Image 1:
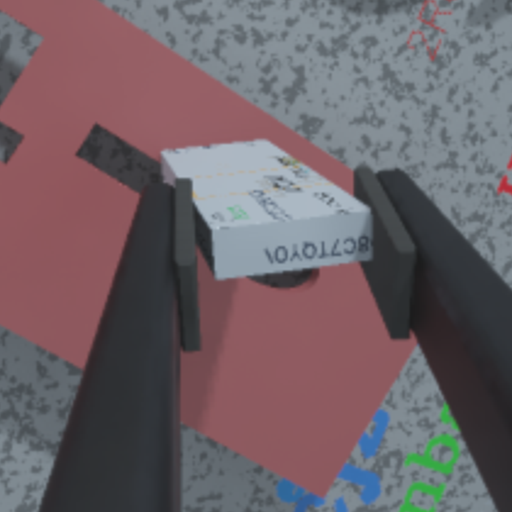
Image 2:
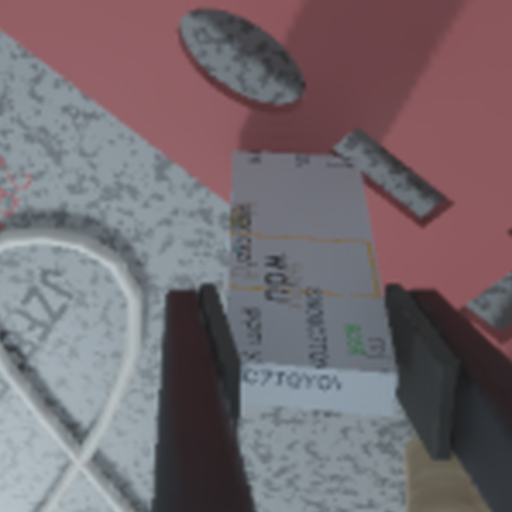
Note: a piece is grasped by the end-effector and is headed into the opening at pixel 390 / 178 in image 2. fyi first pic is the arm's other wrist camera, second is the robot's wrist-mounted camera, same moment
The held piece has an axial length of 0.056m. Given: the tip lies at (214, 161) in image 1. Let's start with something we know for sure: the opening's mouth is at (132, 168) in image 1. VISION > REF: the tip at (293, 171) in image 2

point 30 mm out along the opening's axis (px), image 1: (160, 190)
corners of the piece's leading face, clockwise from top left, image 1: (160, 150), (265, 139), (267, 172), (163, 184)
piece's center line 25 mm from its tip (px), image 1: (241, 190)
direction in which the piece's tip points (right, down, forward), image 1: [-0.14, -0.17, 0.98]
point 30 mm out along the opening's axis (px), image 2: (396, 291)
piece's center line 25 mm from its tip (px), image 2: (299, 251)
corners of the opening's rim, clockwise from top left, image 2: (326, 154), (357, 126), (455, 203), (422, 229)
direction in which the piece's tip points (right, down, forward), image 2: [0.15, -0.39, 0.91]
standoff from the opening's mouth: 0.12 cm
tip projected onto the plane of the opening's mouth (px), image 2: (294, 167)
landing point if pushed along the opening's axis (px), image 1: (213, 161)
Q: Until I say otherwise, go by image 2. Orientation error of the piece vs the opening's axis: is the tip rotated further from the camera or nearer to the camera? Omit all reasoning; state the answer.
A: further
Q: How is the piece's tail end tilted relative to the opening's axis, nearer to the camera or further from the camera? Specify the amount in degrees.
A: 4° nearer
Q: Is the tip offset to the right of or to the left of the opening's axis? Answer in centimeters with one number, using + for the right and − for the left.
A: -1.61
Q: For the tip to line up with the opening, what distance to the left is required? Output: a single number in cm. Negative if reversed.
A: -1.61
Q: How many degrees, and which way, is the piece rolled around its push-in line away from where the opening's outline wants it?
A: 38° counterclockwise.
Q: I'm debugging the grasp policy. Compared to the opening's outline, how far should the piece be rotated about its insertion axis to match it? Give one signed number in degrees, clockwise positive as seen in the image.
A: 38°
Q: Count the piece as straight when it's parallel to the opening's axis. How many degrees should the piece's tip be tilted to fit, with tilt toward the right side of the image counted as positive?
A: 4°
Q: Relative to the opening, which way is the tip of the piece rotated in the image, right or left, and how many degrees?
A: Left, 4 degrees
